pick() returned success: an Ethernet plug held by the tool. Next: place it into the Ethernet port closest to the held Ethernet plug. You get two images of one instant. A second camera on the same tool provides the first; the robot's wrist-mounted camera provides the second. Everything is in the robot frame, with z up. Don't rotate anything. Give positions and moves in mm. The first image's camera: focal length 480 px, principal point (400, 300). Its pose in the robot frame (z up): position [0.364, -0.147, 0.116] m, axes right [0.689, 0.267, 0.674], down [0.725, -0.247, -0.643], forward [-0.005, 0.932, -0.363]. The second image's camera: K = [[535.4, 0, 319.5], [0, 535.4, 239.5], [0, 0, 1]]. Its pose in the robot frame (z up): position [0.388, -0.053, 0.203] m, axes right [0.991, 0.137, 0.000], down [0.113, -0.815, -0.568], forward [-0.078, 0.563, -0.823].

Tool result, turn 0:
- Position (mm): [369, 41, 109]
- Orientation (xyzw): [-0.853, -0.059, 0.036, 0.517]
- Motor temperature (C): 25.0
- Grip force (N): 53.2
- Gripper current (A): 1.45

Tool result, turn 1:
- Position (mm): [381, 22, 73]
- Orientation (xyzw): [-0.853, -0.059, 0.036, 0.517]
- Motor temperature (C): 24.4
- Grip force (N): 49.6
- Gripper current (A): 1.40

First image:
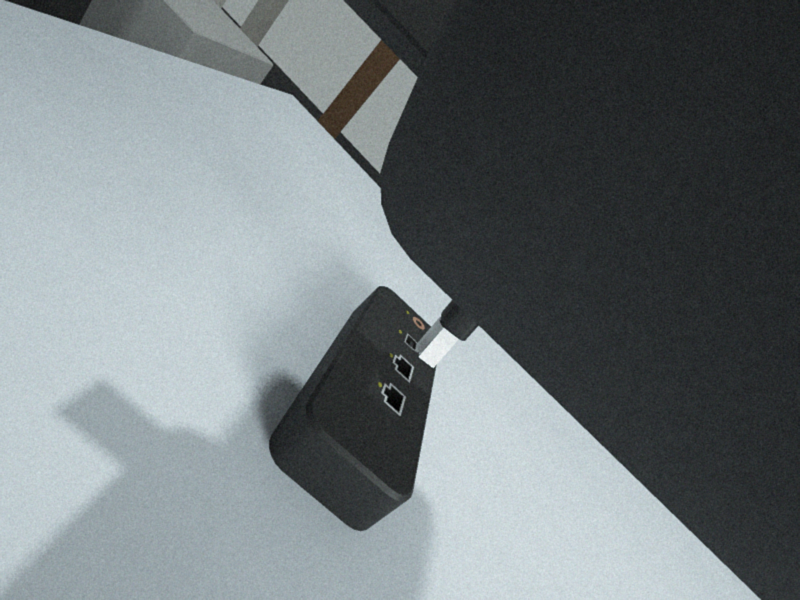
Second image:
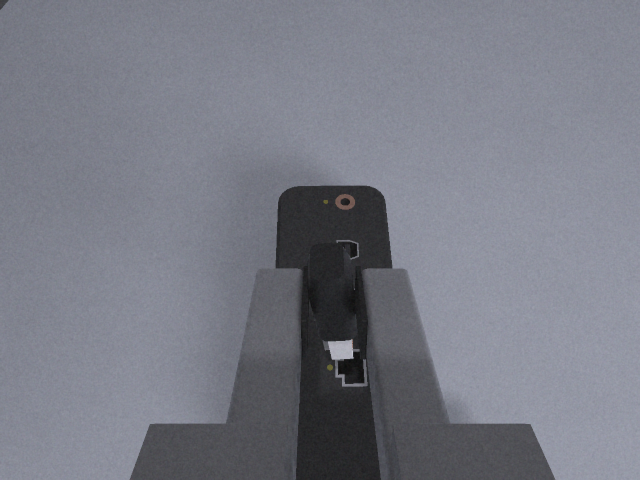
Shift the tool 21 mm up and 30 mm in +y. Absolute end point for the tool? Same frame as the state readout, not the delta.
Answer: [381, 52, 94]
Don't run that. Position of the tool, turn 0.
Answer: [369, 41, 109]
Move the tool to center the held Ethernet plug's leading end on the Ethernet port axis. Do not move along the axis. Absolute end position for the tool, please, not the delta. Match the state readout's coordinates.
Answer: [386, 23, 73]
